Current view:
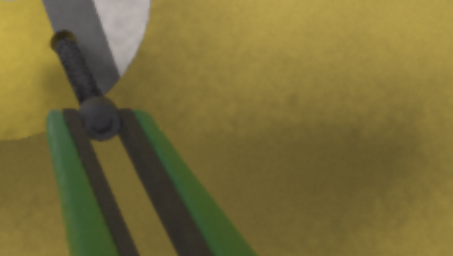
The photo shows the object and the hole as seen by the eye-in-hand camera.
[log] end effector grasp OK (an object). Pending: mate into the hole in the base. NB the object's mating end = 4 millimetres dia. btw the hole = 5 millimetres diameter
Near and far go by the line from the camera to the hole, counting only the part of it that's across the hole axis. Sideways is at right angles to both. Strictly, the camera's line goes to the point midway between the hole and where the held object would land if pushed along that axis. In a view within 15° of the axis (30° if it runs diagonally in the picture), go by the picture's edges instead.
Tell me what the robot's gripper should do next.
It's lined up and straight, so push it straight in.
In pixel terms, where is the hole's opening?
x=63, y=42
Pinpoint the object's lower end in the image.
x=66, y=48
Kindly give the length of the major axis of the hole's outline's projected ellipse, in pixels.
27 px
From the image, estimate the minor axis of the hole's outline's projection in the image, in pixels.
25 px
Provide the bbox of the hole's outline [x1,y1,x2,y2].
[50, 29, 77, 55]
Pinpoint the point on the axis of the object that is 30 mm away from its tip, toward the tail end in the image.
x=101, y=122
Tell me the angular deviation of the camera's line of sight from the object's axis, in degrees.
24°
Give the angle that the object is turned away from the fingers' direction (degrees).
0°
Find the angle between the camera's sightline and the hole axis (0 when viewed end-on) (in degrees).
23°
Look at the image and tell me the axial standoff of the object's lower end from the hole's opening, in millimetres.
2.8 mm
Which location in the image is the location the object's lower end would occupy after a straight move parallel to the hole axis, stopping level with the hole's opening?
x=63, y=42
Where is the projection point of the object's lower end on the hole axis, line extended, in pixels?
x=66, y=48
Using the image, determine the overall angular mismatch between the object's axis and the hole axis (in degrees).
0°
